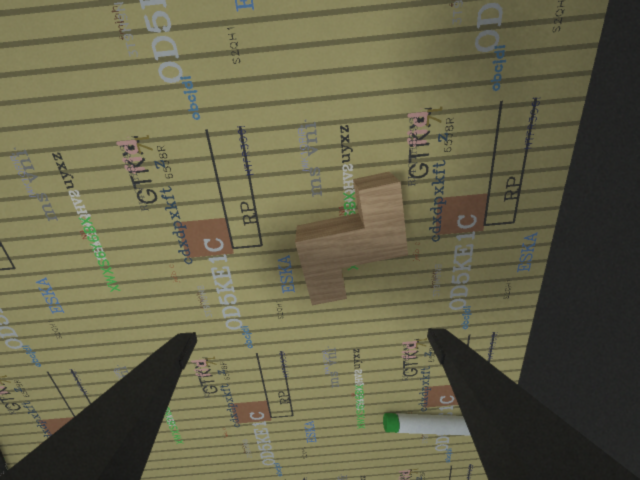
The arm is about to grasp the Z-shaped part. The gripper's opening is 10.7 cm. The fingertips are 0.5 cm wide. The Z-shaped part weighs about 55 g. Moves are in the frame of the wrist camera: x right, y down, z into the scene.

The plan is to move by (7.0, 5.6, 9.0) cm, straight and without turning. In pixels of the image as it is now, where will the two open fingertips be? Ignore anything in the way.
(338, 374) and (479, 371)

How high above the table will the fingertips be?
4.2 cm

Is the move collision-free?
Yes.
